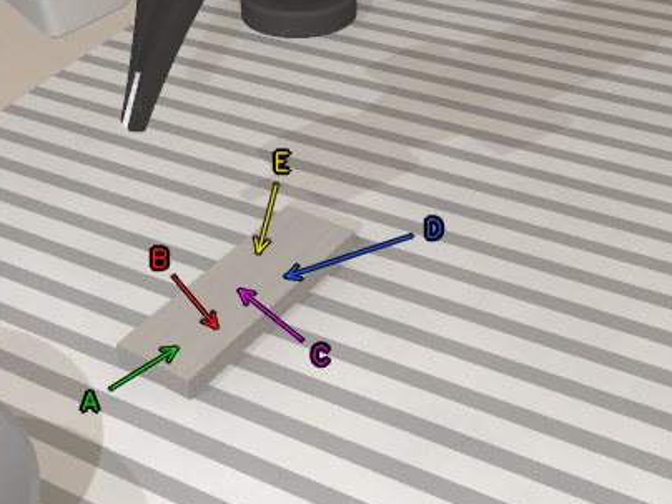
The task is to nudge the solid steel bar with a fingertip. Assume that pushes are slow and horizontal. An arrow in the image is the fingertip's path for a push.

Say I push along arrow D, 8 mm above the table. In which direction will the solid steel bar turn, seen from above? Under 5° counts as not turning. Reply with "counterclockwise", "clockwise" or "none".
counterclockwise
